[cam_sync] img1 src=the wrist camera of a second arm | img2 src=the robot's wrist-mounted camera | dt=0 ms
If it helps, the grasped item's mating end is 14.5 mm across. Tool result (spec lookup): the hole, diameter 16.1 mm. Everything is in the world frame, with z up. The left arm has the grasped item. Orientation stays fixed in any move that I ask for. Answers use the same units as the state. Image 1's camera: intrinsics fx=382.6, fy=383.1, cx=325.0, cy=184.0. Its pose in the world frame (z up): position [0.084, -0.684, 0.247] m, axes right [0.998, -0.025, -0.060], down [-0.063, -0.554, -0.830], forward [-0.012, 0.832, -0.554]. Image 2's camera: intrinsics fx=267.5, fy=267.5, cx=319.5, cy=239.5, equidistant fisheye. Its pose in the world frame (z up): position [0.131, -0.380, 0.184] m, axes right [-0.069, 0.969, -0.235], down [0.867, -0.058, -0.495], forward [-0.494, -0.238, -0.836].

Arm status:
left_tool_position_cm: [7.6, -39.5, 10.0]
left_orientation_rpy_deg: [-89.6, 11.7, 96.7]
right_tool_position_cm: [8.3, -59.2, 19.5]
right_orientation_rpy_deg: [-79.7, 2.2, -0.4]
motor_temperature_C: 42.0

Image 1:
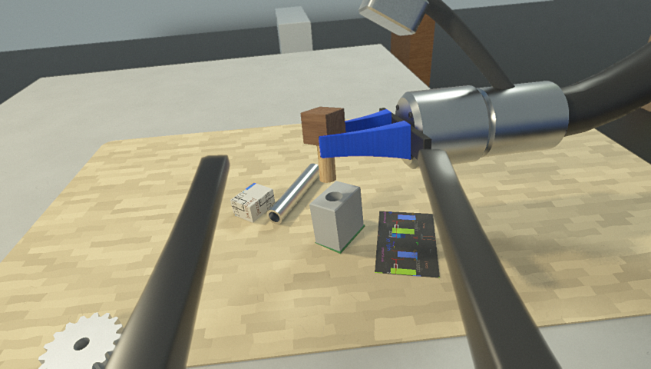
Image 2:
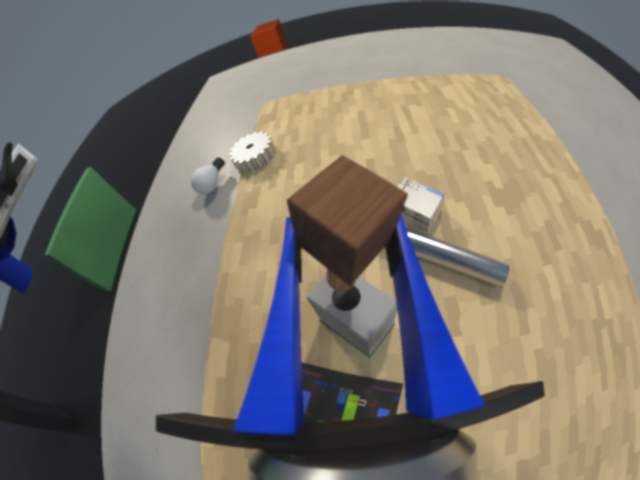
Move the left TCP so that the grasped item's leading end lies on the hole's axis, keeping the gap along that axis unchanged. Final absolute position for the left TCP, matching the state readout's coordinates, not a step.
[7.9, -39.4, 10.0]
